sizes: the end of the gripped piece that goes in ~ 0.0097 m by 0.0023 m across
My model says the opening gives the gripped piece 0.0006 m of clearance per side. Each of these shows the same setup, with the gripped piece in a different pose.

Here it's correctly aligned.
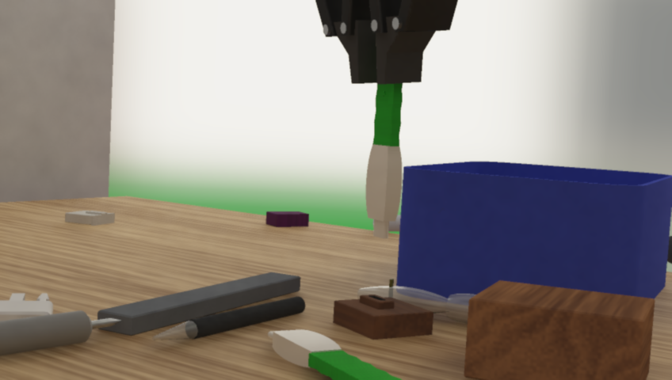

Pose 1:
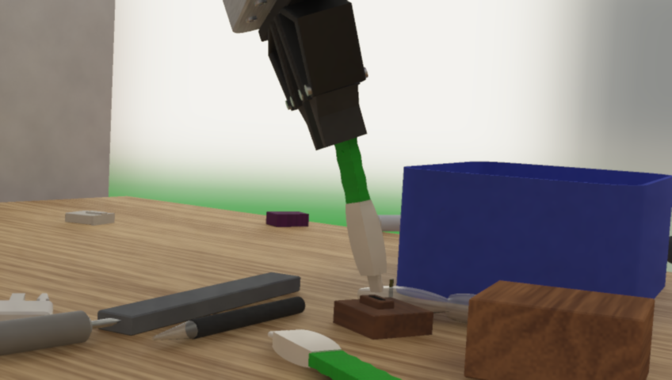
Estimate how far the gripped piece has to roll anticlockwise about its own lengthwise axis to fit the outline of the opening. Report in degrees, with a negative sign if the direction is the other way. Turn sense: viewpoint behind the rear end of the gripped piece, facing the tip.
3

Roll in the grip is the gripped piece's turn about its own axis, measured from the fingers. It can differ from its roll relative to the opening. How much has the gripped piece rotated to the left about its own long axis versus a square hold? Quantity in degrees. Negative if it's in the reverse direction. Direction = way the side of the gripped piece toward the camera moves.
-16

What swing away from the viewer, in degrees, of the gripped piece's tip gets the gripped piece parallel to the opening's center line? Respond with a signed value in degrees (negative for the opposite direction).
3
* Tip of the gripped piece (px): (377, 291)
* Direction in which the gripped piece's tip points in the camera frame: [0.21, 0.98, 0.02]

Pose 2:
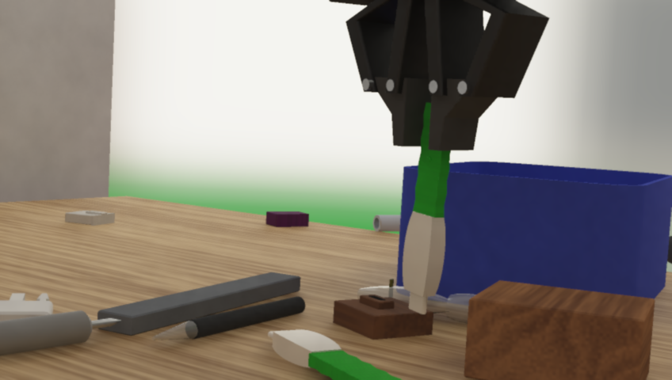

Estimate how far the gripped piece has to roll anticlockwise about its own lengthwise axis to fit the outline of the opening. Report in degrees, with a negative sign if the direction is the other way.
-3

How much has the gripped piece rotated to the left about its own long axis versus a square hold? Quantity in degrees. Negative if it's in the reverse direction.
3

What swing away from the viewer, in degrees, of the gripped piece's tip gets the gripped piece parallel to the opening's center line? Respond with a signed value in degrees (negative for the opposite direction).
-3

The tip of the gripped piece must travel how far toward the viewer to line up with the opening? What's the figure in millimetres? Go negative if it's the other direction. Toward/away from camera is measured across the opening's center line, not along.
-29
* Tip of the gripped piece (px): (417, 311)
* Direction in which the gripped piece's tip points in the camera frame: [-0.10, 0.99, 0.13]

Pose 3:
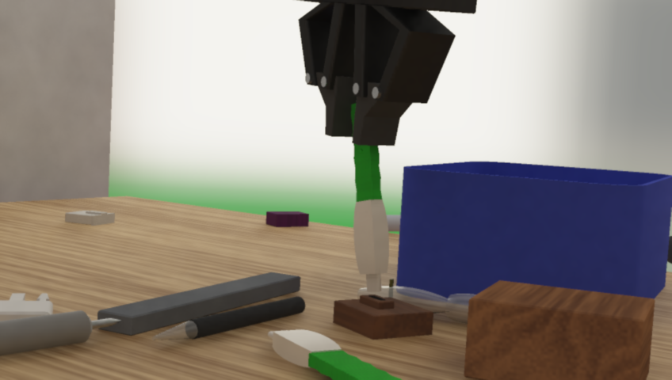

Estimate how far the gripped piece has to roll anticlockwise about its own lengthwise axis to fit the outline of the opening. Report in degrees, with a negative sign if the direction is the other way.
0

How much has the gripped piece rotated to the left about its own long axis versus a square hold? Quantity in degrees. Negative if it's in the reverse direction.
0

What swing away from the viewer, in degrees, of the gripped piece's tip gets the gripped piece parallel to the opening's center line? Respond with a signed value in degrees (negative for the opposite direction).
9
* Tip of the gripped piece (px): (374, 291)
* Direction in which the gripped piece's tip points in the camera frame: [0.06, 1.00, -0.07]

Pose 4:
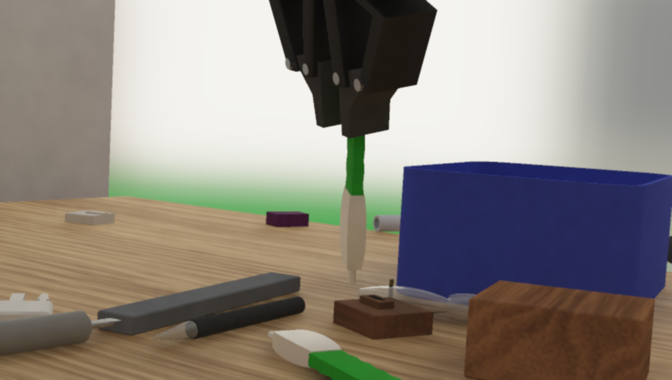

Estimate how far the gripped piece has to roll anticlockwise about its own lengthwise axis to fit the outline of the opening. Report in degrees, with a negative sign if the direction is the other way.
20

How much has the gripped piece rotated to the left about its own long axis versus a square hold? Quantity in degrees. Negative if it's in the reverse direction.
20

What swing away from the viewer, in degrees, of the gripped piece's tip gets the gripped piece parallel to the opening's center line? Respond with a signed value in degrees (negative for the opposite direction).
-11

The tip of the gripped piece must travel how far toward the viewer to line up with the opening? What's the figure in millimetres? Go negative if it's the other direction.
-14
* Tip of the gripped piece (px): (351, 281)
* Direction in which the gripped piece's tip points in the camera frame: [-0.03, 0.96, 0.27]
